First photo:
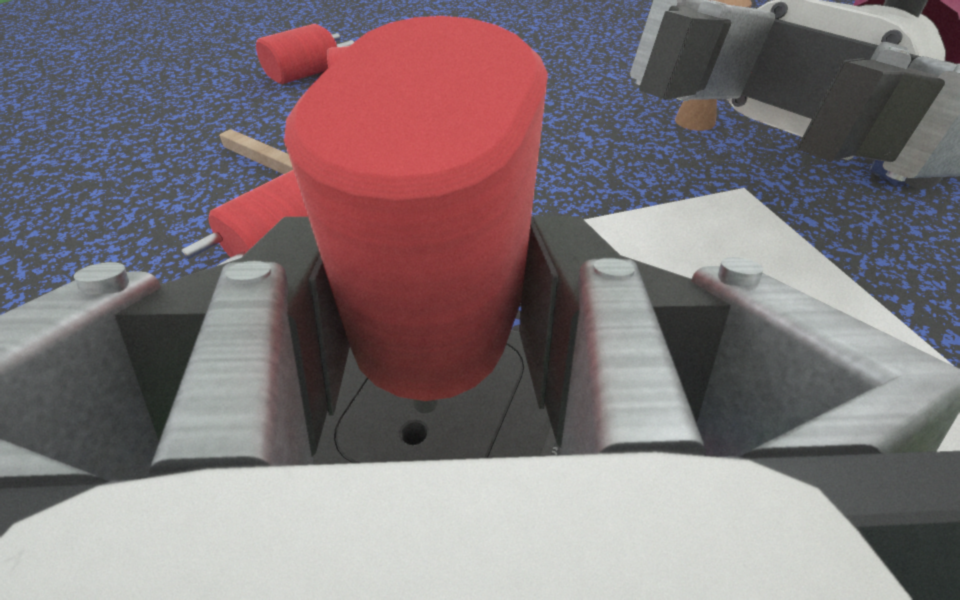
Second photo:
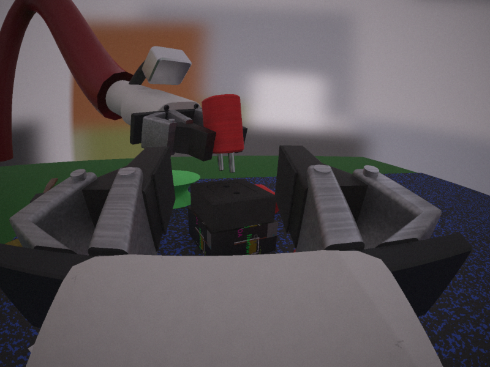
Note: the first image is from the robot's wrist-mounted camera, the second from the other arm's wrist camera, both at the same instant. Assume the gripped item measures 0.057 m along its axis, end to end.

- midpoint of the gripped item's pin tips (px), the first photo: [444, 361]
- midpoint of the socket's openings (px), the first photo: [433, 396]
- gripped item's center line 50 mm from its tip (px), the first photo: [427, 138]
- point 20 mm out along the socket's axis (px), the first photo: [425, 333]
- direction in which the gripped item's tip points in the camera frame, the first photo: [-0.01, 0.62, 0.79]
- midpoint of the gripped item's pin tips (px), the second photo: [226, 171]
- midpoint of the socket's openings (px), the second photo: [231, 189]
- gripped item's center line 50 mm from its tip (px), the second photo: [221, 106]
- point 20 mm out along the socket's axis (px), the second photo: [231, 164]
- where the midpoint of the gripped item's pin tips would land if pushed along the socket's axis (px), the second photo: [226, 189]
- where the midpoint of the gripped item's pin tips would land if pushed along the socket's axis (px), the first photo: [448, 405]

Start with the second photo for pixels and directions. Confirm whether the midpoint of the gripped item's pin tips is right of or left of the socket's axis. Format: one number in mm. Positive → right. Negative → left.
-4

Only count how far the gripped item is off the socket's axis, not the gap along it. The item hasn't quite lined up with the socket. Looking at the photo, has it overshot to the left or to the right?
It has overshot to the left.

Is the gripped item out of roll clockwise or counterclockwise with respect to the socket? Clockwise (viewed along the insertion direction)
counterclockwise

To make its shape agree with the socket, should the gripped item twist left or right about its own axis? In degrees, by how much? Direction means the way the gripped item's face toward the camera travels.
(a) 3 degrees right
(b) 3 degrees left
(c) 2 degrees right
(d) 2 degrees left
b

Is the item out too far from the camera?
No

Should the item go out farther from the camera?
Yes

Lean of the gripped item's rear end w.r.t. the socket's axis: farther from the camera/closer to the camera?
farther

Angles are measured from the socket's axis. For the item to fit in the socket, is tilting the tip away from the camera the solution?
Yes

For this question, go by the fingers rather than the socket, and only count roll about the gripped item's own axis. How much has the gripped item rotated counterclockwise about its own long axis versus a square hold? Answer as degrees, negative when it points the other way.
-22

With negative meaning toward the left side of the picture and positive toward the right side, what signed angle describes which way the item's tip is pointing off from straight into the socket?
+7°

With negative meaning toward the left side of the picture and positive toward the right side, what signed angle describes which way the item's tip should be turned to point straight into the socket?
-7°
